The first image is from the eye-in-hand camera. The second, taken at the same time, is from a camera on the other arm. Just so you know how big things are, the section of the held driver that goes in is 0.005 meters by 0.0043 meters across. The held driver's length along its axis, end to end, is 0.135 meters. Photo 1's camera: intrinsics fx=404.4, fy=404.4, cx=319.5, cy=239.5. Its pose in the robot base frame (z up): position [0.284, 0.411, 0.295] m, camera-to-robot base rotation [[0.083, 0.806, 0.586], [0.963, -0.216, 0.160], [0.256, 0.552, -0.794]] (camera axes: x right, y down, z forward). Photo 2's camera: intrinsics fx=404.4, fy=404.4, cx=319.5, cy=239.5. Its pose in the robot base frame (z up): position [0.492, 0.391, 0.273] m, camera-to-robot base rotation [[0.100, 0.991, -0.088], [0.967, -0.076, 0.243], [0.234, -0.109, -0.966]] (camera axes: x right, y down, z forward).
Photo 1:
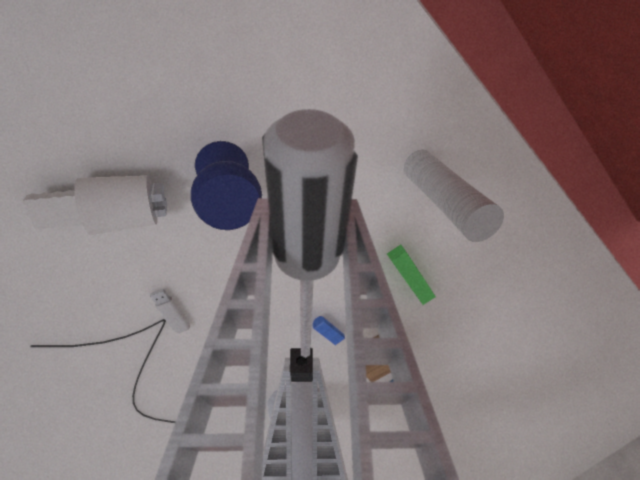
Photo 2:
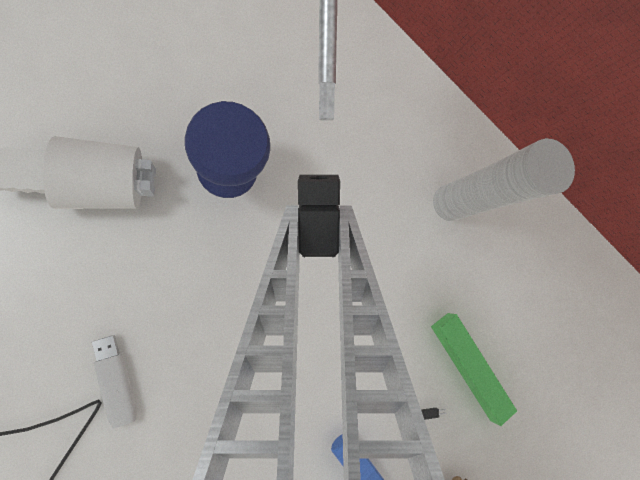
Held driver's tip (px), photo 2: (326, 120)
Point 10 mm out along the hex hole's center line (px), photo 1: (301, 355)
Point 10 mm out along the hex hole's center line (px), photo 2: (319, 144)
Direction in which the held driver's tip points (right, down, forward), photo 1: [-0.04, 0.61, 0.79]
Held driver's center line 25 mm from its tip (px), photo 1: (305, 331)
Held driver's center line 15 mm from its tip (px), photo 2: (327, 64)
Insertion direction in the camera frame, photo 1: [-0.03, 0.52, 0.85]
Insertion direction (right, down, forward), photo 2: [0.00, 0.95, 0.31]
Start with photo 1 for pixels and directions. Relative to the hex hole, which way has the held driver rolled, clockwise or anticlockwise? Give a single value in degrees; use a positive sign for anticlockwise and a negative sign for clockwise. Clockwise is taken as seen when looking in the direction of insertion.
0
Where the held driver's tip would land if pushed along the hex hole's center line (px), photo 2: (326, 178)
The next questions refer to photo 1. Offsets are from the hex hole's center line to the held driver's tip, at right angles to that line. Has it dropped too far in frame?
Yes
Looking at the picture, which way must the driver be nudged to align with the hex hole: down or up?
Up
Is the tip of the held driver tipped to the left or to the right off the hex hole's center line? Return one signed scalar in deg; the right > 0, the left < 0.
-1
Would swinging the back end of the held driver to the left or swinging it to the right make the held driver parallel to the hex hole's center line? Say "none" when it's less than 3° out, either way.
none
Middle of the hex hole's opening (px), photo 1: (301, 360)
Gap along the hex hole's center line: 16.9 mm
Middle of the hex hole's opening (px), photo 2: (319, 177)
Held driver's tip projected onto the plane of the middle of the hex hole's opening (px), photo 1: (305, 361)
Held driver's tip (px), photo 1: (305, 352)
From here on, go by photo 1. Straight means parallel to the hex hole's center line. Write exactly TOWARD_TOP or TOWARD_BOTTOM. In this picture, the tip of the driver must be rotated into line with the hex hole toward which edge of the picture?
TOWARD_TOP
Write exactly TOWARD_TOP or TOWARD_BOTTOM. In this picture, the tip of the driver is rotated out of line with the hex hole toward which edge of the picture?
TOWARD_BOTTOM
